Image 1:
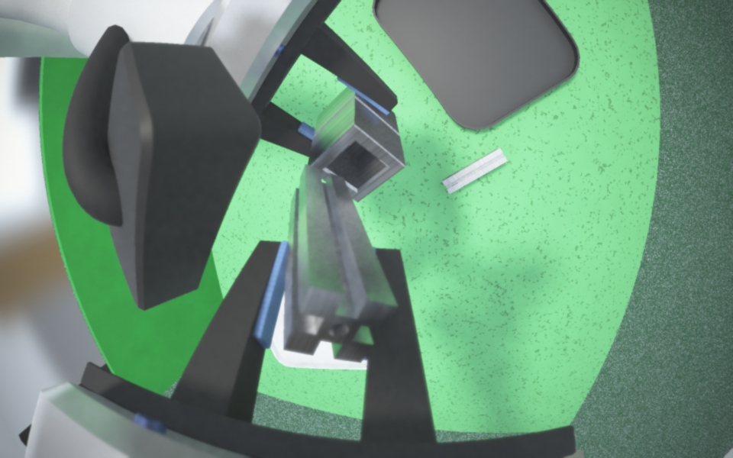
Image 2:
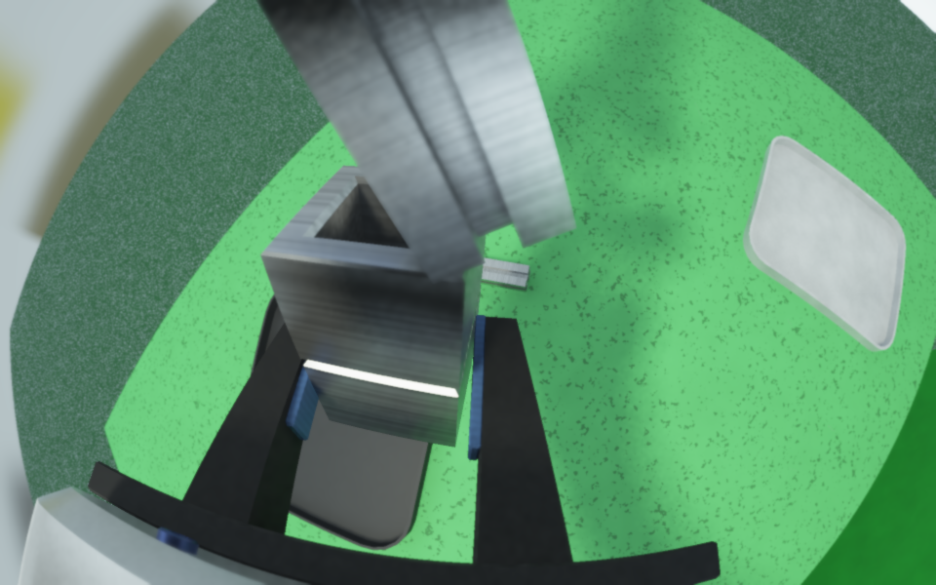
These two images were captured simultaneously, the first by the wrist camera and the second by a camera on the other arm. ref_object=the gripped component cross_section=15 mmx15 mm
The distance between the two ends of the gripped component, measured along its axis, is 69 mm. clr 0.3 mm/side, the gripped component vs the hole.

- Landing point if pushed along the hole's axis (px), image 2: (486,246)
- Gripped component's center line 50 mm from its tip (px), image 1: (327,265)
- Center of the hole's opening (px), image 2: (387,207)
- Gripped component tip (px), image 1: (317,189)
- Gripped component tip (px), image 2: (489,213)

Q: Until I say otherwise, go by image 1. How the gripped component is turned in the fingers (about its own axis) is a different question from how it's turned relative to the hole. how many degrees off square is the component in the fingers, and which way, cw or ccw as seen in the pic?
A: 23° cw

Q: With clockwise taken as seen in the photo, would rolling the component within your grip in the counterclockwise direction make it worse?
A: No
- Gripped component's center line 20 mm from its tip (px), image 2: (412,45)
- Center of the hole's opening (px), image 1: (356,168)
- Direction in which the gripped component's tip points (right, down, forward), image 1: [-0.20, -0.45, 0.87]

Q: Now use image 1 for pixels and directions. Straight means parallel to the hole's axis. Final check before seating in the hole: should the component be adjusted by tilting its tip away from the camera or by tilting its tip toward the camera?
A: It should be adjusted by tilting its tip 24° toward the camera.

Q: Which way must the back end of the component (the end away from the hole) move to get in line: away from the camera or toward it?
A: Away from the camera
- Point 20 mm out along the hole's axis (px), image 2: (380,59)
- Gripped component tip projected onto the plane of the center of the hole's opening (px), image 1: (318,181)

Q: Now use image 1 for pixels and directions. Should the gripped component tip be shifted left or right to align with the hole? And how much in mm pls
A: Right, 13.6 mm
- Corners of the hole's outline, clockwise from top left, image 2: (357,178), (454,187), (429,246), (311,233)

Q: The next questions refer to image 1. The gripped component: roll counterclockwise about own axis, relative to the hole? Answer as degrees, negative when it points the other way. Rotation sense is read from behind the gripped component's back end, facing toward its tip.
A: 17

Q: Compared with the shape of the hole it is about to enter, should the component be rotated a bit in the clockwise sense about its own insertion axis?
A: Yes
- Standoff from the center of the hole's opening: 4.5 mm

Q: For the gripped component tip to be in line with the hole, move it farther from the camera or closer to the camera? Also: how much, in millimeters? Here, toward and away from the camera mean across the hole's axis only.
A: Closer, 7.6 mm

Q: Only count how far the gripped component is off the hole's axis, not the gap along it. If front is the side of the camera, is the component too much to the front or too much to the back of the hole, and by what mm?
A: Too much to the back, 7.6 mm.
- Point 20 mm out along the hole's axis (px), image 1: (356,207)
